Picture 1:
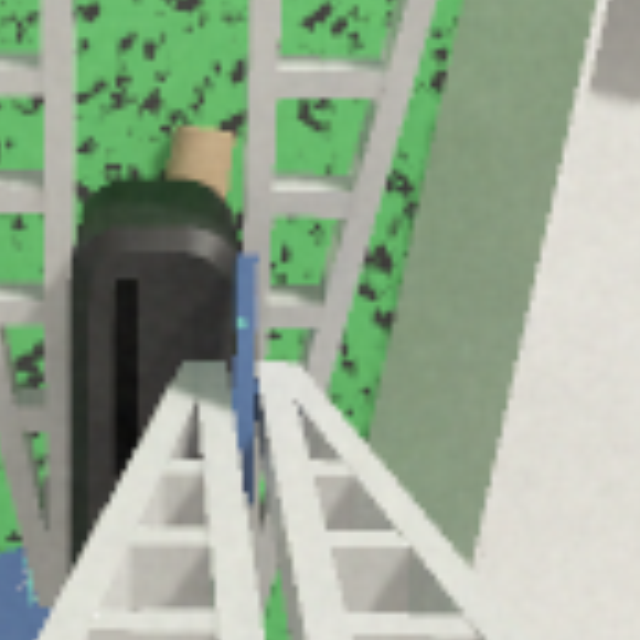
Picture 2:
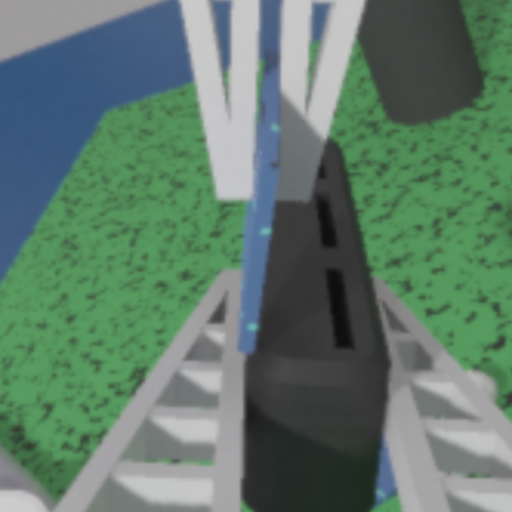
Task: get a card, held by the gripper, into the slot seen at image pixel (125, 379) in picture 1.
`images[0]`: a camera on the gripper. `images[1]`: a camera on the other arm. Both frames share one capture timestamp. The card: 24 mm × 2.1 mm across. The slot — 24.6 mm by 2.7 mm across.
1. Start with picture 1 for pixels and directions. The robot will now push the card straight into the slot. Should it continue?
Not yet. Tilt the card's back end 2 deg right and 18 deg away from the camera, pivoting on its leading end. Move the card 13.6 mm left and 2.7 mm away from the camera. Then guide it straight in.
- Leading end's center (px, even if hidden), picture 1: (244, 364)
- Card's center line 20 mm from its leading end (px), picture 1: (244, 372)
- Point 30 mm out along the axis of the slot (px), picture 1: (120, 485)
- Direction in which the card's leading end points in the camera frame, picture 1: [0.09, 0.03, 1.00]
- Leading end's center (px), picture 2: (248, 289)
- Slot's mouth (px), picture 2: (339, 305)
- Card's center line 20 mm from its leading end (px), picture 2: (262, 179)
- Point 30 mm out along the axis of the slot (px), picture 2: (356, 108)
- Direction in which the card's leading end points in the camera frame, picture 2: [-0.08, 0.75, 0.66]
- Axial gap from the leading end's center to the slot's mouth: 3.8 mm
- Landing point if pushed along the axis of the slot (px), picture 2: (247, 313)
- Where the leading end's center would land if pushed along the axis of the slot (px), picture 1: (242, 353)
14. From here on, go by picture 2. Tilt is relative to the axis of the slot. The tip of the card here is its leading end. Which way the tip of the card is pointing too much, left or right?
It points too much to the left.
